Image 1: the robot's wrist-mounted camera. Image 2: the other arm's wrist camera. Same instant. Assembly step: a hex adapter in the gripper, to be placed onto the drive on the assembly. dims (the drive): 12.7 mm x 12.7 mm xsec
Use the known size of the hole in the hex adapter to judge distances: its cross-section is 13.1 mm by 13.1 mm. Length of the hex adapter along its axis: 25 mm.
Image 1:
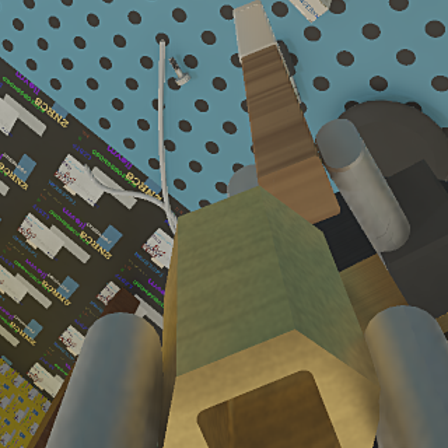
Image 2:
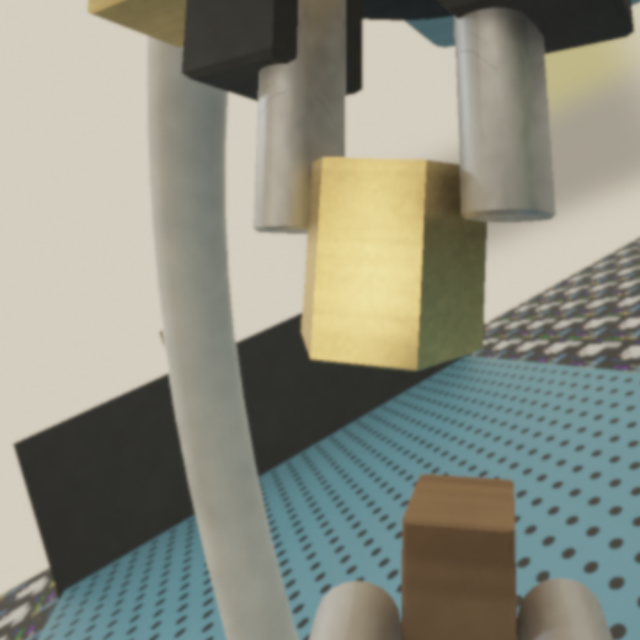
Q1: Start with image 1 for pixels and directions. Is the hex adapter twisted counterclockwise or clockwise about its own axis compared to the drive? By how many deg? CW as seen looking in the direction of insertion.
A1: Clockwise, 2 degrees
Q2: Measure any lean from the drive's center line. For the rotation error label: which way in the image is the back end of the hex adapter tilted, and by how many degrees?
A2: Right, 4°
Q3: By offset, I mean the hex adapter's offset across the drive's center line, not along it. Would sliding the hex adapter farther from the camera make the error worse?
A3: No
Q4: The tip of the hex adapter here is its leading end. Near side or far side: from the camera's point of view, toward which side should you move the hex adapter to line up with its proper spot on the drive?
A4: Far side
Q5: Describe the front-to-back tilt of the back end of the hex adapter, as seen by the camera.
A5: Leaning away from the camera
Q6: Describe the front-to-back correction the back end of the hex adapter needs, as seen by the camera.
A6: Leaning toward the camera
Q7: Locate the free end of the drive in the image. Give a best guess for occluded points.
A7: (299, 195)
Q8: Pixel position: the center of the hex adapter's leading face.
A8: (243, 261)
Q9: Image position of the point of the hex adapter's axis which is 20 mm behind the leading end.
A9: (264, 392)
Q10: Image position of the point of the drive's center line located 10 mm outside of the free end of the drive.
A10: (308, 230)
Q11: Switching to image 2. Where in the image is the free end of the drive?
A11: (462, 499)
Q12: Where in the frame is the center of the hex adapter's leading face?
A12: (389, 341)
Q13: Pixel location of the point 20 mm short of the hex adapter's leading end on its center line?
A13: (396, 198)
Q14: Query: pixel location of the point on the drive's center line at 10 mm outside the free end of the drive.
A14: (461, 413)
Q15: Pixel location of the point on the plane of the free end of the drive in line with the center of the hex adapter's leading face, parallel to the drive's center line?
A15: (387, 477)
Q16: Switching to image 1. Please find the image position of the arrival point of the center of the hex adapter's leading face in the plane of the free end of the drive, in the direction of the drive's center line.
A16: (239, 194)
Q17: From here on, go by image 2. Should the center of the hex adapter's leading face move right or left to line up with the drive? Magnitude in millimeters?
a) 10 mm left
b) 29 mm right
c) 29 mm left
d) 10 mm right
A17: d
